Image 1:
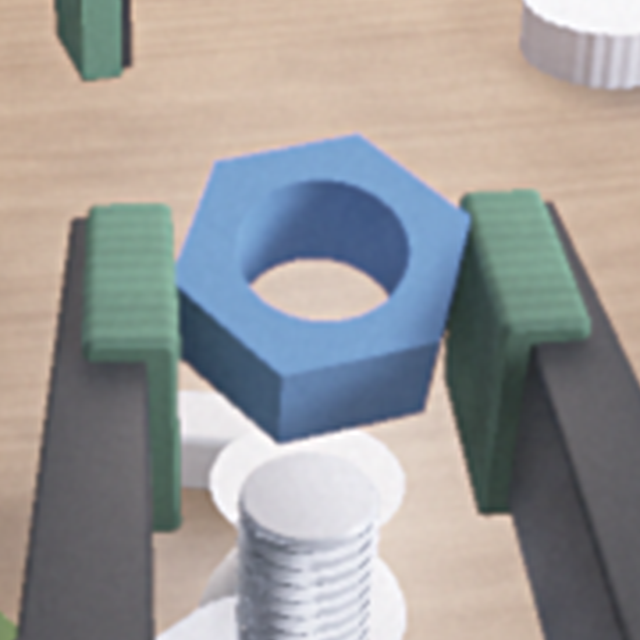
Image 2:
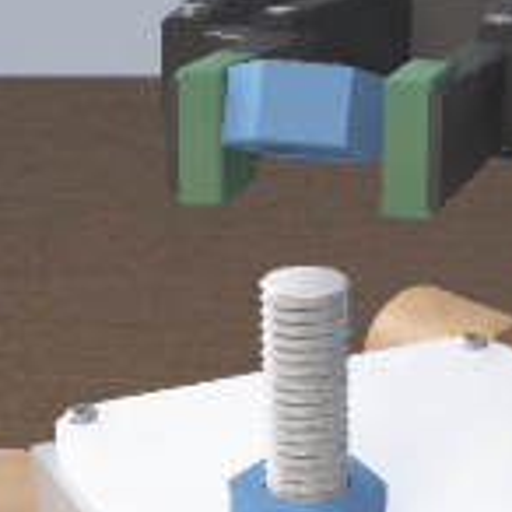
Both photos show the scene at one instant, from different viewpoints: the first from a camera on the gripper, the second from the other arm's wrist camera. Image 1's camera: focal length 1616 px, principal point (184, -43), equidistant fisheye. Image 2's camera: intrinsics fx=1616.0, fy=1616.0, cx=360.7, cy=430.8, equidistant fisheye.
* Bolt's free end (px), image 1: (309, 493)
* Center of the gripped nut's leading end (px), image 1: (316, 326)
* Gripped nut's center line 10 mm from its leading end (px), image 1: (322, 249)
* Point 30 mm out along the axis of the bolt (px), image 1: (320, 182)
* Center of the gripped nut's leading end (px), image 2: (304, 151)
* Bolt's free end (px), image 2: (305, 279)
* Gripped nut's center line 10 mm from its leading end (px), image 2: (312, 76)
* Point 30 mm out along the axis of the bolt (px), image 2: (303, 56)
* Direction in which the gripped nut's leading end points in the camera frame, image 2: [-0.10, 0.99, 0.07]
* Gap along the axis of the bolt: 17 mm
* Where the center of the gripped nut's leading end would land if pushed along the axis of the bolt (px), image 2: (305, 278)
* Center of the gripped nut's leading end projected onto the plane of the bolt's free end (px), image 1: (309, 495)

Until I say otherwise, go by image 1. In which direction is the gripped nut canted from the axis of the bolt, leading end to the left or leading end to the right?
Left

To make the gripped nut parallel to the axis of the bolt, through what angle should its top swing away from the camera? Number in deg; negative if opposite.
21

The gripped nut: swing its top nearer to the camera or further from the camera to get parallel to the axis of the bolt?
Further

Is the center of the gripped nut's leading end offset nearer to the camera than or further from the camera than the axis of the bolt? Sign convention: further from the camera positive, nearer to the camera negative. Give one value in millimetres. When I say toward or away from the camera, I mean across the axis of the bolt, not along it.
0
